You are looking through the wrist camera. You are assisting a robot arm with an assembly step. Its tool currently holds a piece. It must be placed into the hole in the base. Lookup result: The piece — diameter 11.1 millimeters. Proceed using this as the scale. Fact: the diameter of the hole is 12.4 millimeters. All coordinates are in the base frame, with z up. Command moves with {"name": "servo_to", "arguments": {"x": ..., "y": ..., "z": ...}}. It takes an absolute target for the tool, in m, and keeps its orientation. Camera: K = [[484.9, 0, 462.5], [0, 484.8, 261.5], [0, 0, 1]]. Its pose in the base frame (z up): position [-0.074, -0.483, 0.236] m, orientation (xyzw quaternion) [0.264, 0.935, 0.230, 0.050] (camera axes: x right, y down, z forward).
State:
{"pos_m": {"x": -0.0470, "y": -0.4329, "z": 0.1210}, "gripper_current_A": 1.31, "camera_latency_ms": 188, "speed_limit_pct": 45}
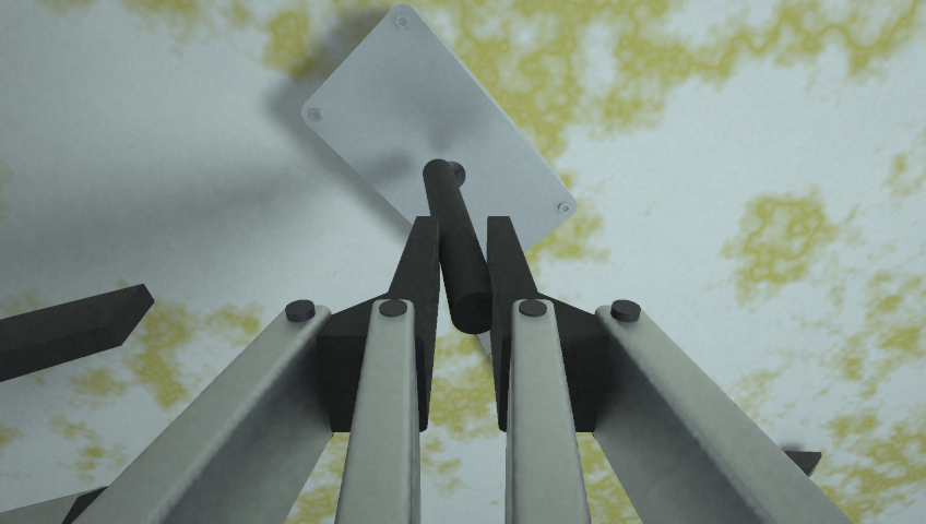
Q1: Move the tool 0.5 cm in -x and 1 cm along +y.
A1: {"name": "servo_to", "arguments": {"x": -0.0520, "y": -0.4229, "z": 0.1210}}
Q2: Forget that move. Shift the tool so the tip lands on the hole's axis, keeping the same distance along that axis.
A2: {"name": "servo_to", "arguments": {"x": -0.0468, "y": -0.4232, "z": 0.1210}}
